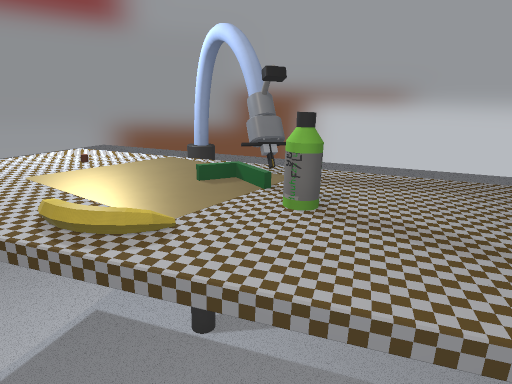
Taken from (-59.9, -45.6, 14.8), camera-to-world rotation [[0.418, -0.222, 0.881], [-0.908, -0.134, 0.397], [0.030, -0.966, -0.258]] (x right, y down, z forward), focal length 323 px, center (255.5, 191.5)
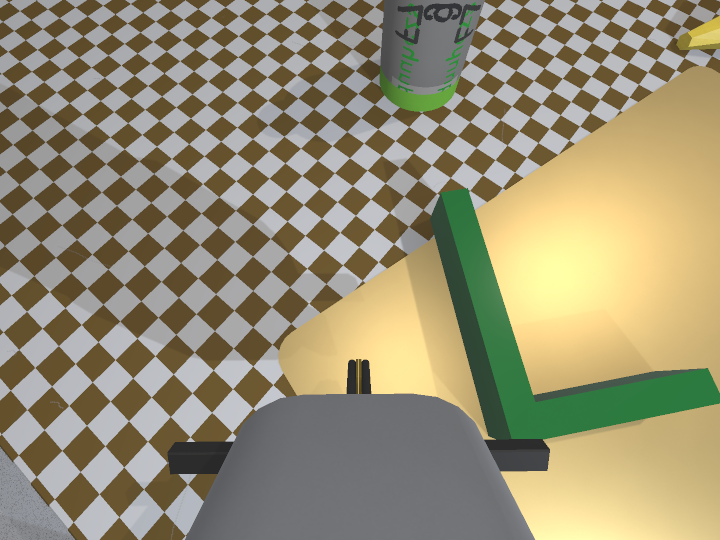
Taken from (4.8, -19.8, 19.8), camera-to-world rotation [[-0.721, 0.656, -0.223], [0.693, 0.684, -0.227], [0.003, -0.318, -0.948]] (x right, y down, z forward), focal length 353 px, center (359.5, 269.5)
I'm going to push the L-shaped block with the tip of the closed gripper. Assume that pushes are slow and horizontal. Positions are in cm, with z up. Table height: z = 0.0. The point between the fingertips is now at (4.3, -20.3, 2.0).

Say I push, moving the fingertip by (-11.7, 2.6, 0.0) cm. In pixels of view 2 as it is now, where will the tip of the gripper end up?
(548, 254)

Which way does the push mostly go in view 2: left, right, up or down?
right

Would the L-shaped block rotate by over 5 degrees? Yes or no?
Yes
